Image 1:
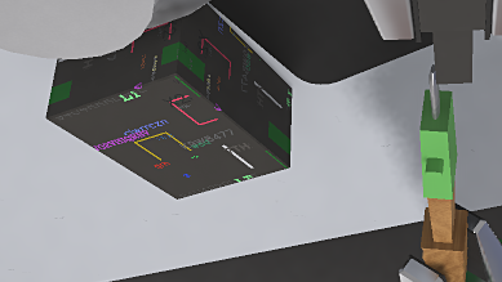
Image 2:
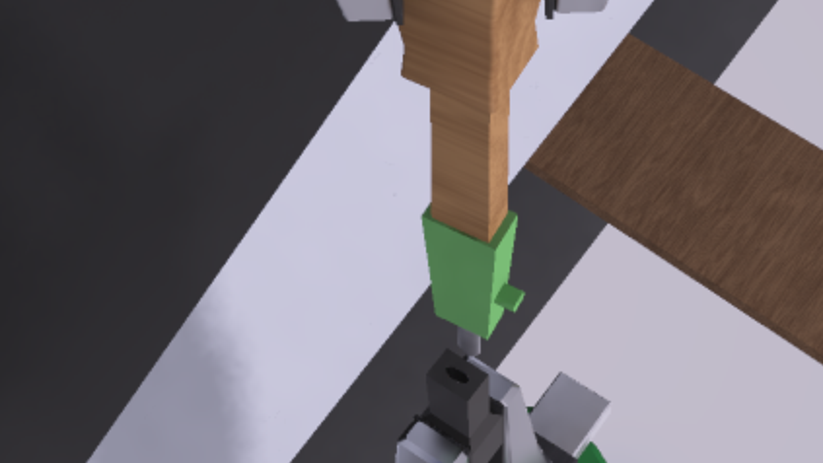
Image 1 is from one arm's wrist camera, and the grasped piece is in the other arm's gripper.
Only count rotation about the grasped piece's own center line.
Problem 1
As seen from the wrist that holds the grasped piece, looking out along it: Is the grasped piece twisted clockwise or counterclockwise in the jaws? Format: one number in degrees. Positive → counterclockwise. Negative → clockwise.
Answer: -30
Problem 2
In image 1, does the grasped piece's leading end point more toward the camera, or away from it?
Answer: toward
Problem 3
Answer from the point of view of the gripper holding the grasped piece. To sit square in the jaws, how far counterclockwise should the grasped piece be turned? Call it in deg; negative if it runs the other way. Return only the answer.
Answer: 30
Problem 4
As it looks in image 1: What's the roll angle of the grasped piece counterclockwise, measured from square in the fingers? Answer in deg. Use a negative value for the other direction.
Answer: 30
